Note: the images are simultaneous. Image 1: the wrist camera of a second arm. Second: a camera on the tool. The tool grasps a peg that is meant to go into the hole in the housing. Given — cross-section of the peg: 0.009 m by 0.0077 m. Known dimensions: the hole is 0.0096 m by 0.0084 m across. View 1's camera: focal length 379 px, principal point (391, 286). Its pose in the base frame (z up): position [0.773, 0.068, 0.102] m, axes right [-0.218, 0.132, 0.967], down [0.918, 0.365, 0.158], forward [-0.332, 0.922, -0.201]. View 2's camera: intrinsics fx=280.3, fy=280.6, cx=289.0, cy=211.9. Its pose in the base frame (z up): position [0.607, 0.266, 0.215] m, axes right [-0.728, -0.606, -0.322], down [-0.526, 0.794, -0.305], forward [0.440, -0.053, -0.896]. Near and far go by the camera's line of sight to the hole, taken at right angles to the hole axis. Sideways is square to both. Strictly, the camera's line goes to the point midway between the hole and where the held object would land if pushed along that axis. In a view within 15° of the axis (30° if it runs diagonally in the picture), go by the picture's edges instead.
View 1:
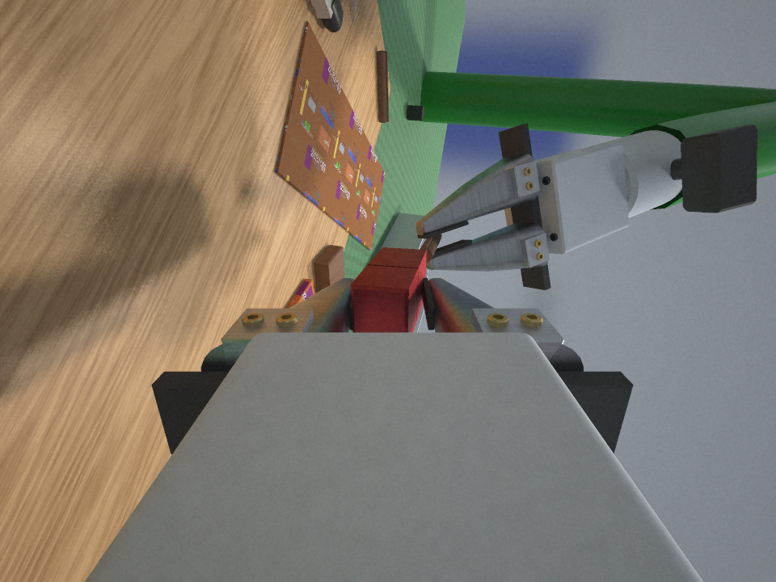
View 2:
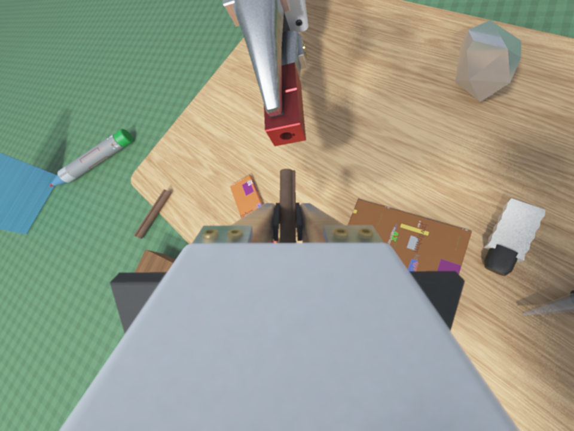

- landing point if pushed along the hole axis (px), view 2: (283, 131)
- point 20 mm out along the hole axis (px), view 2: (288, 165)
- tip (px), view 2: (286, 171)
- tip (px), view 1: (424, 255)

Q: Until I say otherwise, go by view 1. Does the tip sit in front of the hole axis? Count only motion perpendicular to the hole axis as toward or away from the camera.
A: yes

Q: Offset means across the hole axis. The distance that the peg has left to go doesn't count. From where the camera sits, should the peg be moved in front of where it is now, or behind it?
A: behind
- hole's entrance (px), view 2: (286, 136)
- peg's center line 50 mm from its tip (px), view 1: (435, 236)

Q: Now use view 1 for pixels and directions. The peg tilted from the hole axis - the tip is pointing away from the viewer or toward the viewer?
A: toward
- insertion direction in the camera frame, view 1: [-0.21, 0.36, -0.91]
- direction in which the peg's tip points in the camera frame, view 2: [0.00, -0.96, 0.29]
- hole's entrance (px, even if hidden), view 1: (404, 272)
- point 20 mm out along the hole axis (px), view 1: (411, 258)
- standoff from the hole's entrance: 26.8 mm
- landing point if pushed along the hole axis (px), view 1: (416, 272)

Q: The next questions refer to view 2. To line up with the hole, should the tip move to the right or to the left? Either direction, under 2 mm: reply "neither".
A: neither

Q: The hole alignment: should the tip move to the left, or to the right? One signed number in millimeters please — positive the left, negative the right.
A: -1.3
